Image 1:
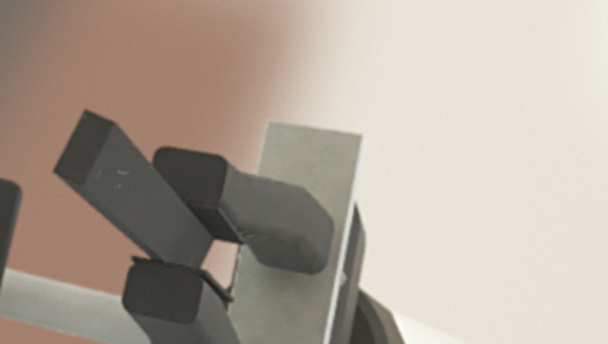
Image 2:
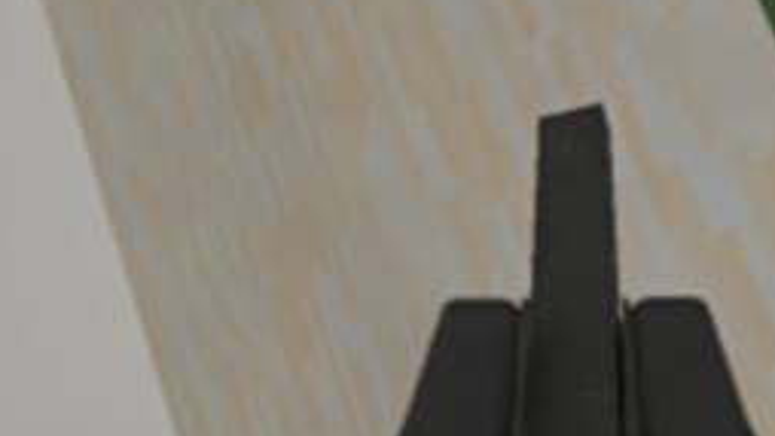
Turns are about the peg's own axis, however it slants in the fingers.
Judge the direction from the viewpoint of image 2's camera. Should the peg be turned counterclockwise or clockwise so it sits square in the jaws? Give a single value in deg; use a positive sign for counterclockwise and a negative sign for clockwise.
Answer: -15
